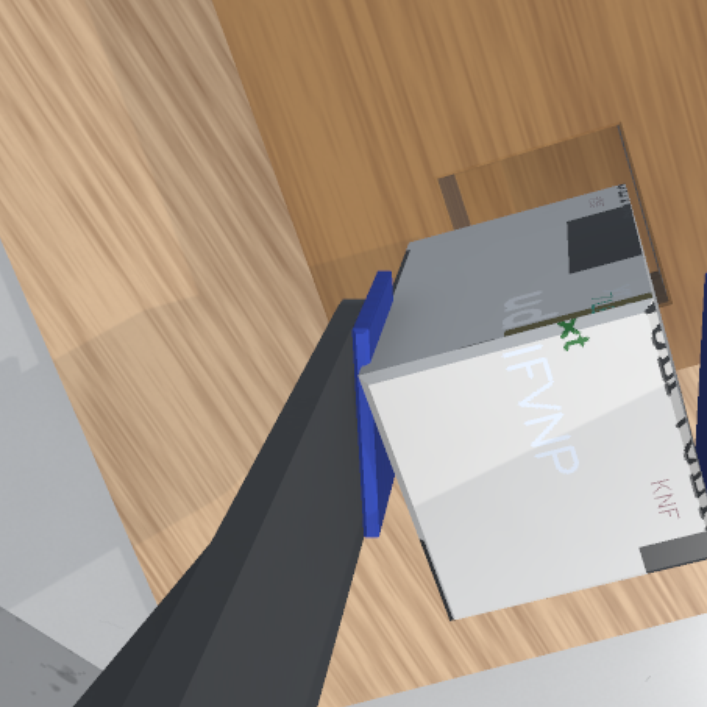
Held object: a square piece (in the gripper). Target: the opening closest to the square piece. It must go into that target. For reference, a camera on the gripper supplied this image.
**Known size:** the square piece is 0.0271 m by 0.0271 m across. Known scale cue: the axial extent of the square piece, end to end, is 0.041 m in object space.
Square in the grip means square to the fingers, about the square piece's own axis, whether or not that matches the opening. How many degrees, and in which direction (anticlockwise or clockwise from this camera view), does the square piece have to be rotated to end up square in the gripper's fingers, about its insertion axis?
16°, clockwise
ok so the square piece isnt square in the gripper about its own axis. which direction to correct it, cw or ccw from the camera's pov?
cw
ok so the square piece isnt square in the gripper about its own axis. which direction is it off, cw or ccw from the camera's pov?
ccw
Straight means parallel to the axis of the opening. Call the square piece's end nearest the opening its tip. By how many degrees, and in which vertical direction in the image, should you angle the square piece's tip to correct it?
5° down
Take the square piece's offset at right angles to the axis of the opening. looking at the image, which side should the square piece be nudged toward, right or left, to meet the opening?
right
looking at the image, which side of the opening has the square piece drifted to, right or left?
left
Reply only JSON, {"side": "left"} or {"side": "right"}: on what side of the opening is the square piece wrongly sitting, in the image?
{"side": "left"}
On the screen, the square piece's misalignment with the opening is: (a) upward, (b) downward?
(b) downward
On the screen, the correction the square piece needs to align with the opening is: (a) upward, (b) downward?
(a) upward
